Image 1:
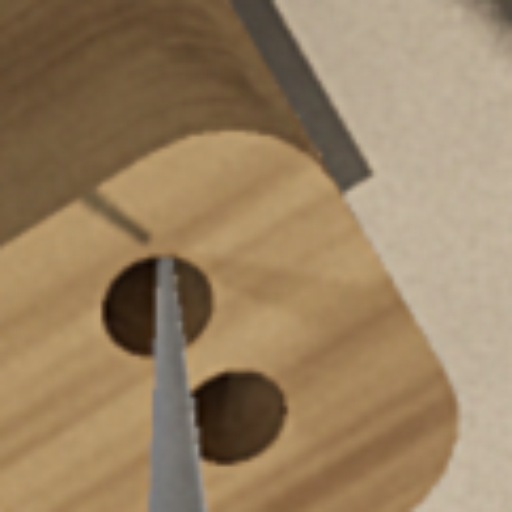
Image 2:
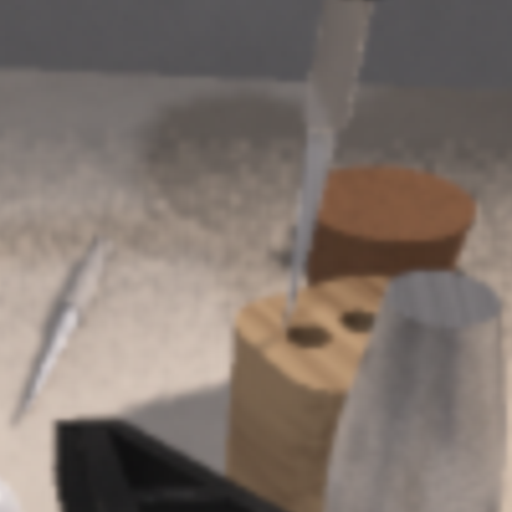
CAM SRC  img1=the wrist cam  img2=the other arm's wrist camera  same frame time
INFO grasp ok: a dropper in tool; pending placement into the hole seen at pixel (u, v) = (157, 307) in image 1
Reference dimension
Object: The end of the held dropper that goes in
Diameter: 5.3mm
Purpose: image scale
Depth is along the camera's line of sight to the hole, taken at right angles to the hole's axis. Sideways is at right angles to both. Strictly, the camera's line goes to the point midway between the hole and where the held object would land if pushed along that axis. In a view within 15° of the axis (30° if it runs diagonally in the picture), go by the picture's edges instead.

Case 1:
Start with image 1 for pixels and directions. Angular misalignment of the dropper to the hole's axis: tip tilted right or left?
Right

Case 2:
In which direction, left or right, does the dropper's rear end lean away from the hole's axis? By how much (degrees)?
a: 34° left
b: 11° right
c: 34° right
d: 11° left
d

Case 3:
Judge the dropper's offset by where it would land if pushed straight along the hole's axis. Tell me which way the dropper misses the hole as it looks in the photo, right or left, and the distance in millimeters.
Right, 1.9 millimeters

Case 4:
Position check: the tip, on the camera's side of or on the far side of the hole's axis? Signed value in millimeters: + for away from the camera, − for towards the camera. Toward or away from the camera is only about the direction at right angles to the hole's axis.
-4.1

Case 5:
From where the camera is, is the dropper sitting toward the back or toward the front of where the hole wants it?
front
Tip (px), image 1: [165, 262]
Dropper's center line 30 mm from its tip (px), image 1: [176, 497]
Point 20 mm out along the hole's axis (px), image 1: [213, 441]
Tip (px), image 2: [285, 328]
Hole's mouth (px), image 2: [308, 336]
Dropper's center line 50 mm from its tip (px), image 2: [326, 111]
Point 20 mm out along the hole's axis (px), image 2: [317, 245]
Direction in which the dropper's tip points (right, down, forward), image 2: [-0.01, 0.75, 0.67]
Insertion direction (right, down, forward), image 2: [0.02, 0.85, 0.52]
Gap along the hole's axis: 1.4 mm
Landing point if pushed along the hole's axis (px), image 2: [285, 334]
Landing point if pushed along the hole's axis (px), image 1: [161, 254]
